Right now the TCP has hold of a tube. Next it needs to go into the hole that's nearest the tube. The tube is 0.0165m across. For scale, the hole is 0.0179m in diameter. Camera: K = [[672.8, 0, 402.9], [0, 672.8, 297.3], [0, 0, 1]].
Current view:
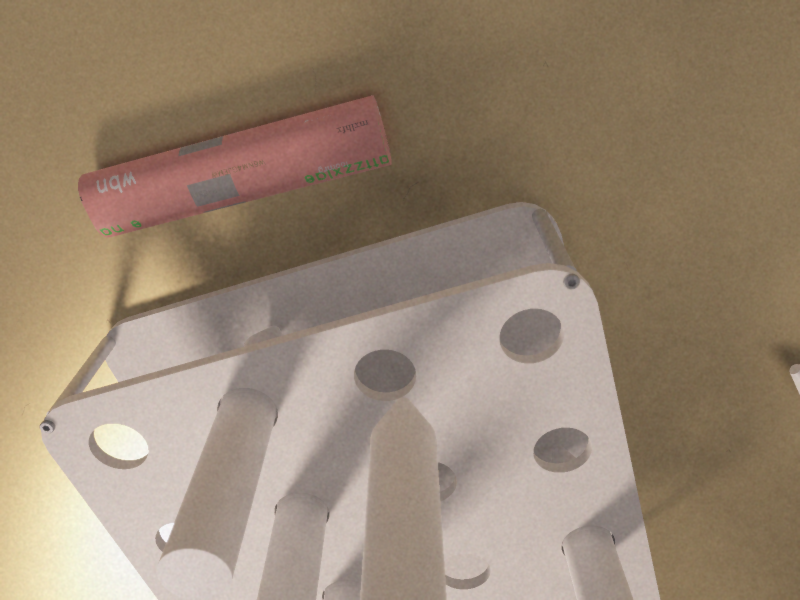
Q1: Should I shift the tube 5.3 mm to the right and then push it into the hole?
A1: Not yet. That move goes the wrong way. Move the tube 5.3 mm to the left. Then push it straight in.
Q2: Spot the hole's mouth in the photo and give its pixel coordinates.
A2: (385, 375)
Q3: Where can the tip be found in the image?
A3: (403, 403)
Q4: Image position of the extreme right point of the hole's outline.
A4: (416, 376)
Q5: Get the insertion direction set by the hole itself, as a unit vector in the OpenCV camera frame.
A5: [0.00, -0.47, 0.88]
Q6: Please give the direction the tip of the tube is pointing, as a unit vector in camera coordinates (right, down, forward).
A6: [0.00, -0.47, 0.88]
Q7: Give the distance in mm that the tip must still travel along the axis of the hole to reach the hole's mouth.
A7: 12.2 mm
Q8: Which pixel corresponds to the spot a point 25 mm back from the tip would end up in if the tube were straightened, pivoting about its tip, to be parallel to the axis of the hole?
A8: (403, 467)
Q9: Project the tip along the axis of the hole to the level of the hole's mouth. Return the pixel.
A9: (403, 377)
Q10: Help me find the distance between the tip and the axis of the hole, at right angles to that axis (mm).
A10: 5.3
